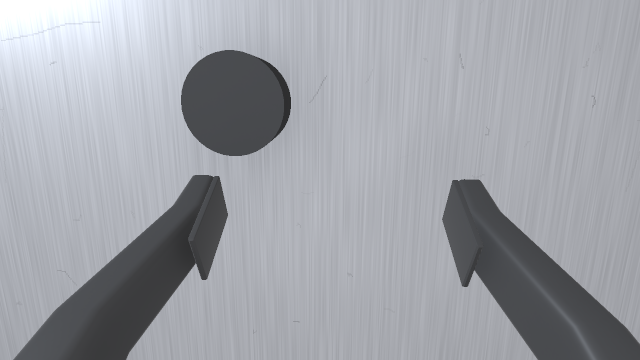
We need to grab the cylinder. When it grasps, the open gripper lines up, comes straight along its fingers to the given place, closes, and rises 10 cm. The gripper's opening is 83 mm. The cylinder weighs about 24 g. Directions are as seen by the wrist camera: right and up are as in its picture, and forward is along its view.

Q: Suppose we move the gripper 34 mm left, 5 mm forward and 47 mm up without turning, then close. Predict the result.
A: It's held firmly, and lifts cleanly.
